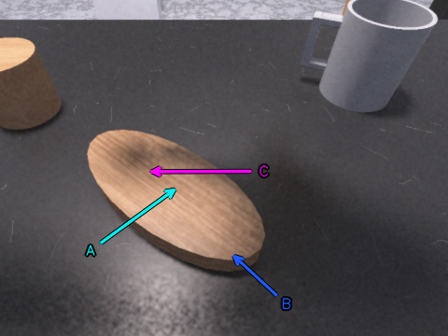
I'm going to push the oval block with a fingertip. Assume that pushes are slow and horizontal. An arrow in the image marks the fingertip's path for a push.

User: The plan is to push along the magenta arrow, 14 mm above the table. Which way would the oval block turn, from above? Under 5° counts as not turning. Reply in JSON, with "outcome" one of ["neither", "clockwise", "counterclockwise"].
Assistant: {"outcome": "counterclockwise"}
